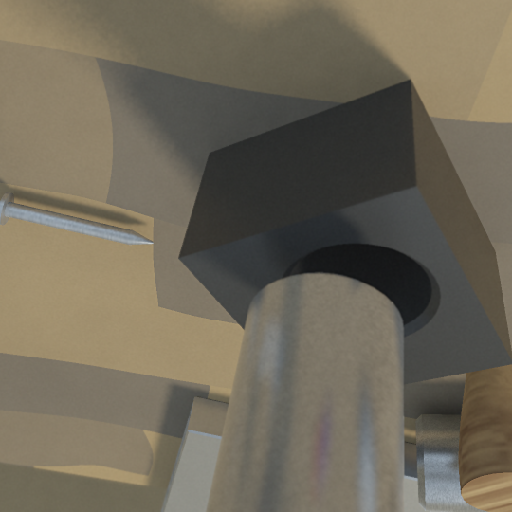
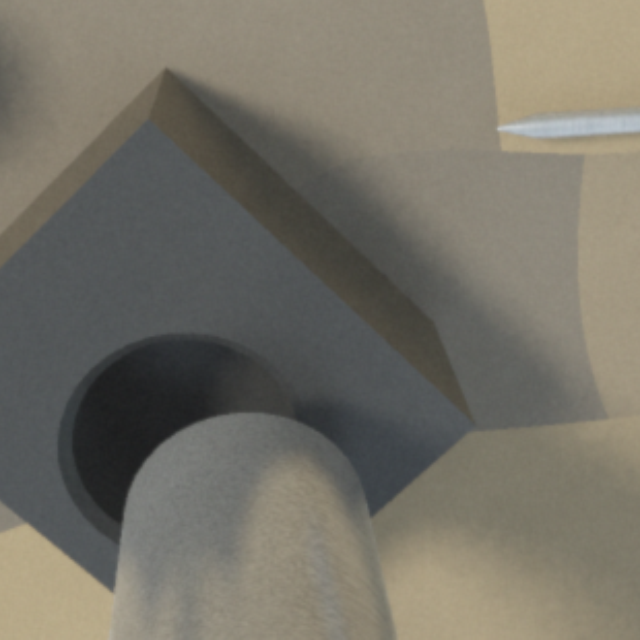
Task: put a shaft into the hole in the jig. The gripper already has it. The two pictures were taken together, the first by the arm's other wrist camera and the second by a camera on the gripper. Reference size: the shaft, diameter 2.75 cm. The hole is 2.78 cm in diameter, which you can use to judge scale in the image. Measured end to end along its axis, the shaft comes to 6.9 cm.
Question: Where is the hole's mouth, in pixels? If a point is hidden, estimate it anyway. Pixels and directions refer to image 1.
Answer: (359, 297)
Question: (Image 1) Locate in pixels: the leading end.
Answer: (325, 316)
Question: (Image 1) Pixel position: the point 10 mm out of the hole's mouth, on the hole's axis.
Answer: (357, 341)
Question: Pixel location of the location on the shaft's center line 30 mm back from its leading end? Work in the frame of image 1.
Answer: (308, 483)
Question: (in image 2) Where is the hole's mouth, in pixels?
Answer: (185, 450)
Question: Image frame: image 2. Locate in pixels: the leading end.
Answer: (245, 511)
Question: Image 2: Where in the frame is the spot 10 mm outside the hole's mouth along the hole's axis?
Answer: (181, 496)
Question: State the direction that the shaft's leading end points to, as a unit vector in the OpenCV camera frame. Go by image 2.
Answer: [-0.05, -0.27, 0.96]
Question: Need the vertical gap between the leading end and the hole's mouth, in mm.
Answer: 8.6 mm
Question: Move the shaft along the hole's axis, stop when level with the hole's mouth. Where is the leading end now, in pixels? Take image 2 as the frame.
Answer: (245, 471)
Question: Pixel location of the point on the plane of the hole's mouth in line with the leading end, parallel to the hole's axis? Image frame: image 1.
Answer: (328, 278)
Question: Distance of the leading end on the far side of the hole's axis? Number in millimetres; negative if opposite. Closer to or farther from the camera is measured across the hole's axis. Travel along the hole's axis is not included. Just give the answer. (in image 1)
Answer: -5.1
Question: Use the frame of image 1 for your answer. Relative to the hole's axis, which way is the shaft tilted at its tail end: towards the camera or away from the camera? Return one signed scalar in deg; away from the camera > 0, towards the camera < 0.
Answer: -1
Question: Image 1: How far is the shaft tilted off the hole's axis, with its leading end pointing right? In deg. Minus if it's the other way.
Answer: 1
